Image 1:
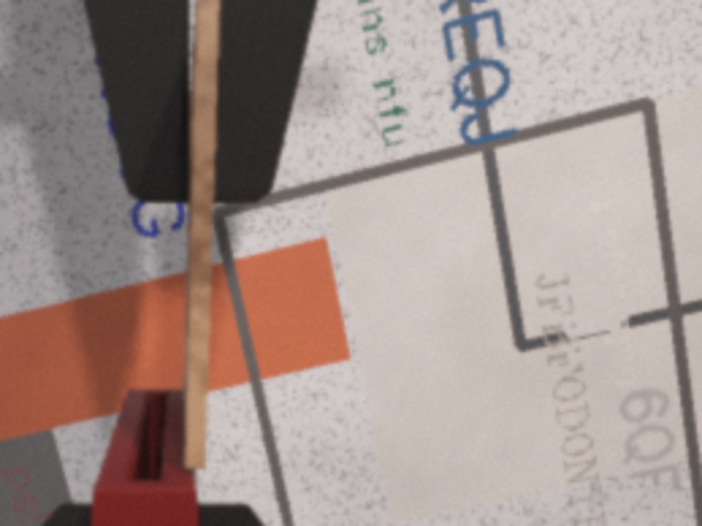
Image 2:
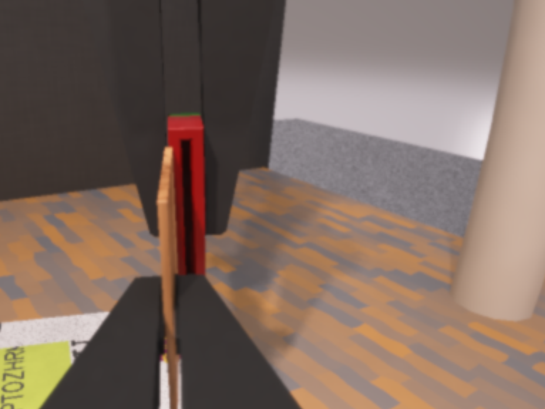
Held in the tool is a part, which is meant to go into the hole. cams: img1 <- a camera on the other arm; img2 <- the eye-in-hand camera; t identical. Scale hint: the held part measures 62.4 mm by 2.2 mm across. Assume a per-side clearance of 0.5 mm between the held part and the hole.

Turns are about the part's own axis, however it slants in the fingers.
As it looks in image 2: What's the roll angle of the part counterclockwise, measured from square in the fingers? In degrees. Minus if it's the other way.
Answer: 0

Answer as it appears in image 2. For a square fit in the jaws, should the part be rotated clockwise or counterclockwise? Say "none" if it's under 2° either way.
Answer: none
